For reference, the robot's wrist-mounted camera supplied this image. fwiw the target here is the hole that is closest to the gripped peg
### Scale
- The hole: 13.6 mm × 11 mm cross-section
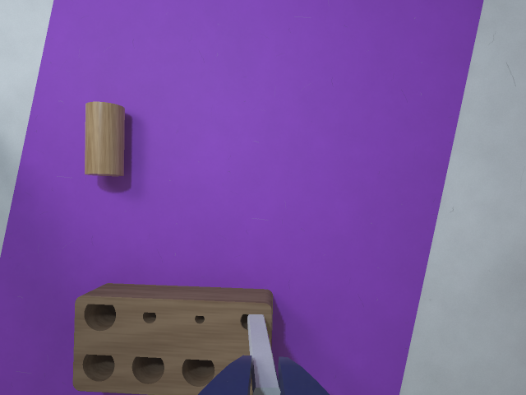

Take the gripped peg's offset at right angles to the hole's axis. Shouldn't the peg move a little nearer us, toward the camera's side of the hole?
No

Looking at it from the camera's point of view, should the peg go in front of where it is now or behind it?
behind

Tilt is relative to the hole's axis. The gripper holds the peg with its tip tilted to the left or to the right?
The tip is tilted to the left.

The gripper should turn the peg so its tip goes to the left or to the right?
So the tip goes to the right.

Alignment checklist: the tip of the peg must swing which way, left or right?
right

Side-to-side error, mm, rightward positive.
3 mm

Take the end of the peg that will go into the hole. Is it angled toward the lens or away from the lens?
Away from the lens

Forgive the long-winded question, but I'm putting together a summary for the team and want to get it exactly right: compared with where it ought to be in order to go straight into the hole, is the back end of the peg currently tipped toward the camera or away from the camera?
Toward
